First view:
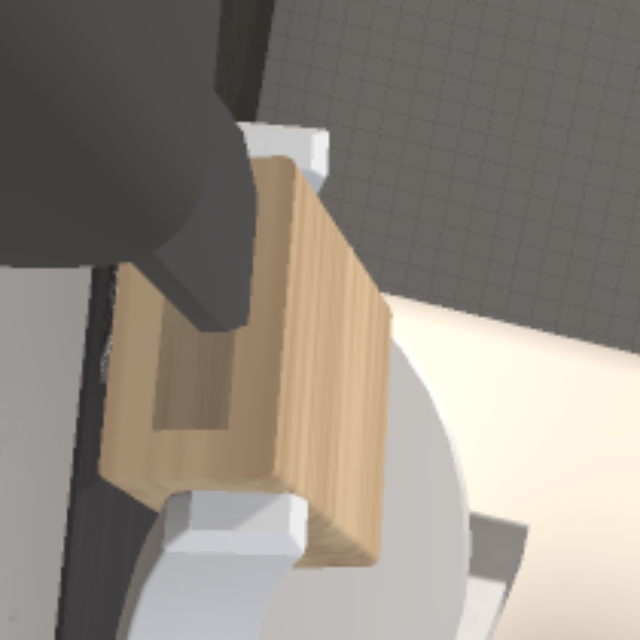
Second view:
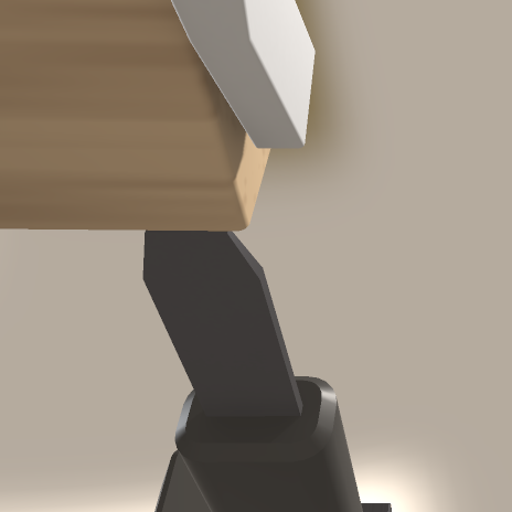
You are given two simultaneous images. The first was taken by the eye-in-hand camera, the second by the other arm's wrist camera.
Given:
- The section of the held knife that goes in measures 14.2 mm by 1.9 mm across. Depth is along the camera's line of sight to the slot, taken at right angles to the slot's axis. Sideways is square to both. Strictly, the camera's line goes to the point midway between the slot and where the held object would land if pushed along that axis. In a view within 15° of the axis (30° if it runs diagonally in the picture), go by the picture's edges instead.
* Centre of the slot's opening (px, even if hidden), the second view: (129, 180)
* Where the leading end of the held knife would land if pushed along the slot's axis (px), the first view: (286, 308)
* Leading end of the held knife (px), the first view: (246, 260)
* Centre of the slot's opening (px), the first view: (199, 313)
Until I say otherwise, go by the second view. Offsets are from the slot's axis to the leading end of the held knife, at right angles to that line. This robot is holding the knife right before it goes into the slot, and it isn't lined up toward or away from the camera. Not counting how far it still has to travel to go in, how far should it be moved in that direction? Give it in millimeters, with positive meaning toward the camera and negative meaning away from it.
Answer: +5.8 mm
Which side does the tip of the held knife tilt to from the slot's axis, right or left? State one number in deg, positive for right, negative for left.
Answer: 0
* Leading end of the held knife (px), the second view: (187, 229)
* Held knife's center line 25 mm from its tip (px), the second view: (232, 351)
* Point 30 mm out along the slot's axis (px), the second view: (202, 353)
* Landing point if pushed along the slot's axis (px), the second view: (152, 135)
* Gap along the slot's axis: 1.45 cm
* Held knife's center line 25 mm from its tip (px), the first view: (162, 157)
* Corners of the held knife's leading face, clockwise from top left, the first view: (245, 198), (258, 197), (248, 324), (235, 325)
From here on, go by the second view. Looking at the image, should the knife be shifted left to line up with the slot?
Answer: Yes
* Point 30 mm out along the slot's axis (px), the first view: (93, 206)
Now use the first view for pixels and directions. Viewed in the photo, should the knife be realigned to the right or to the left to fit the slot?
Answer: Left
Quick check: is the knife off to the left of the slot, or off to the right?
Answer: It's off to the right.
